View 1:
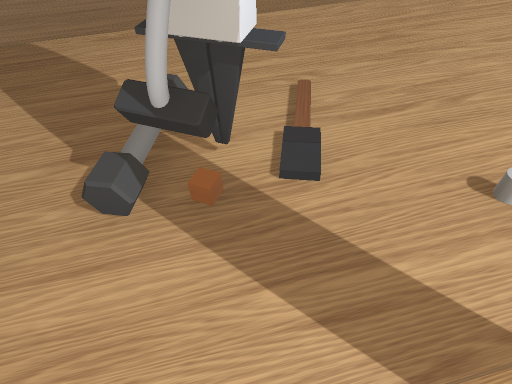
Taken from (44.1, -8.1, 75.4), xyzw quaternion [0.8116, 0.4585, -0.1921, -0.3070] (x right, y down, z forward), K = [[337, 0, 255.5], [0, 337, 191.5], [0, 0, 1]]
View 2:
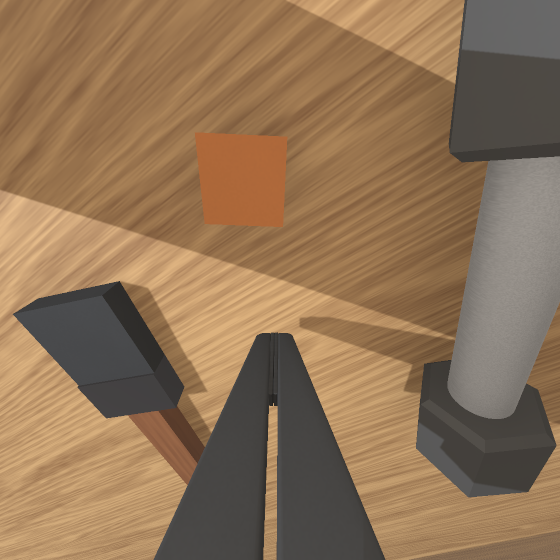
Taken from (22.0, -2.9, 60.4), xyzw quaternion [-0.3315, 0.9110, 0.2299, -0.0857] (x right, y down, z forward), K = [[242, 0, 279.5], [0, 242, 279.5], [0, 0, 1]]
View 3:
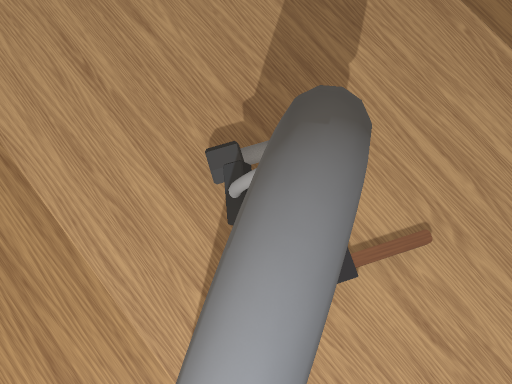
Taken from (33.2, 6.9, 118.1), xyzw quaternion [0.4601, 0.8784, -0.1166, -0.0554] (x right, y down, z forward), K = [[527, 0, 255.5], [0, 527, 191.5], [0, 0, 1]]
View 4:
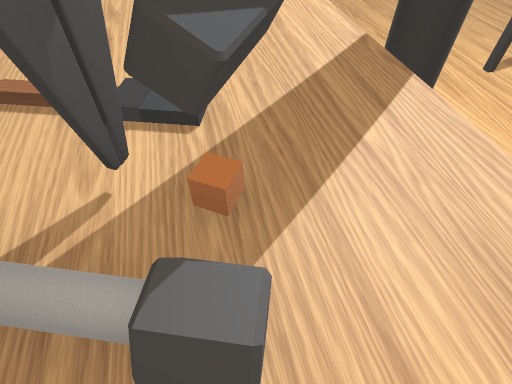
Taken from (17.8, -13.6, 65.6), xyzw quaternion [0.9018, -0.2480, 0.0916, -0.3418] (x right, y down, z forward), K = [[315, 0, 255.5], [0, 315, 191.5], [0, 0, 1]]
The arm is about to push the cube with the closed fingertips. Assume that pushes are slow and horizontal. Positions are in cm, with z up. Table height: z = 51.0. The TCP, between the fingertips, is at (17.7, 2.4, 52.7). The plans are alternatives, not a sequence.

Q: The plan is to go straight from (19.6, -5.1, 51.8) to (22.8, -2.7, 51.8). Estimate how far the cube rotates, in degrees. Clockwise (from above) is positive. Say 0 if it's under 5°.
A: -53

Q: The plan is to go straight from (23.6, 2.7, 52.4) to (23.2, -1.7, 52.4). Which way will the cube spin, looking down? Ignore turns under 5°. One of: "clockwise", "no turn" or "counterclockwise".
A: clockwise

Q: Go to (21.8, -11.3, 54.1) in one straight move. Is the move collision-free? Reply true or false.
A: false

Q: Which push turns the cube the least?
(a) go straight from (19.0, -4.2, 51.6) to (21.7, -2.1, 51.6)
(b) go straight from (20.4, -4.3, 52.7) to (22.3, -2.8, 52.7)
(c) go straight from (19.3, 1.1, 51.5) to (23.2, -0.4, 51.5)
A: (a)

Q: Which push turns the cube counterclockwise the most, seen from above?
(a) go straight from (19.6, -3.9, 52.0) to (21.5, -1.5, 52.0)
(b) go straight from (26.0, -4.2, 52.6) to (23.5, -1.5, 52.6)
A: (b)

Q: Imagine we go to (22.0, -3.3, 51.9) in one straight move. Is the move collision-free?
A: No
